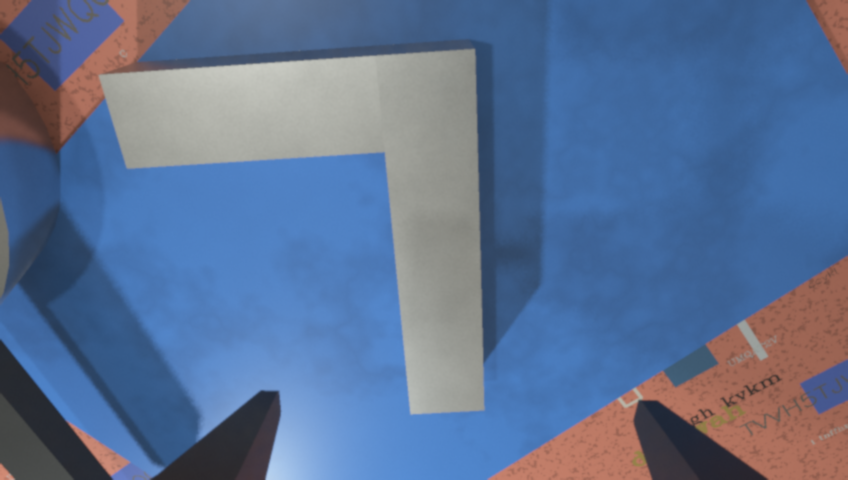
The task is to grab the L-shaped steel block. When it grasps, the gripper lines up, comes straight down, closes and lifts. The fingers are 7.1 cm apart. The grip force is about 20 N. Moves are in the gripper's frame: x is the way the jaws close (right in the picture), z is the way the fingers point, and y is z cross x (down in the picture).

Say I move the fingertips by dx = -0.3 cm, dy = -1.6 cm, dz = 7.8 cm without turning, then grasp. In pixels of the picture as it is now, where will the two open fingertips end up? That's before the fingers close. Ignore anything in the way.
(323, 189) and (552, 196)

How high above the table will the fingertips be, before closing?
3.7 cm

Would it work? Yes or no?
No
